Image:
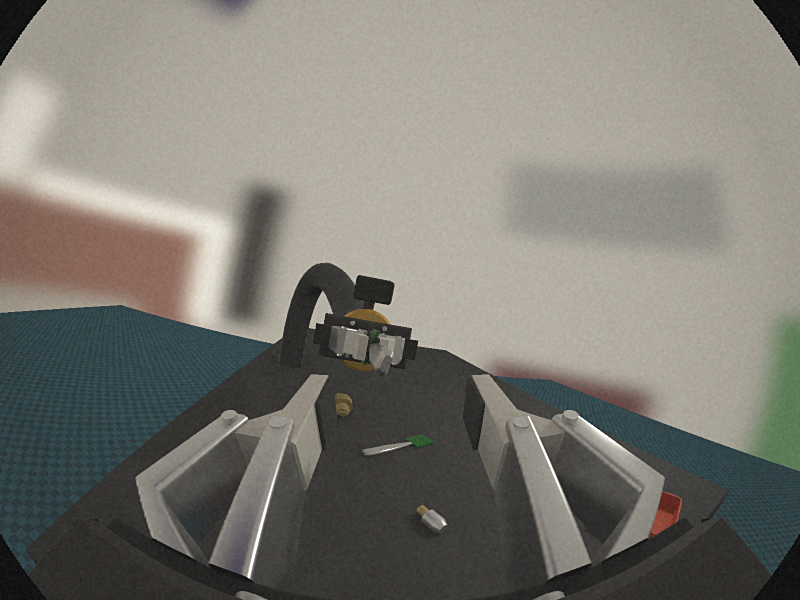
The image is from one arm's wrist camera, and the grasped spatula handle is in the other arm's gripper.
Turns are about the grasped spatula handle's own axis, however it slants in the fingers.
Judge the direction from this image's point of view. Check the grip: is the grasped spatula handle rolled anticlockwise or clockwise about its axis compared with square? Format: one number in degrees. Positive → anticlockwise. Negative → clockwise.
-14
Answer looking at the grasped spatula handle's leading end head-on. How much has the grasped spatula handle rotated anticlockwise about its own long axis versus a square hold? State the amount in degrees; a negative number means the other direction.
-14
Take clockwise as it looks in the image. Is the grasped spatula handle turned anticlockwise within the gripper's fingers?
no
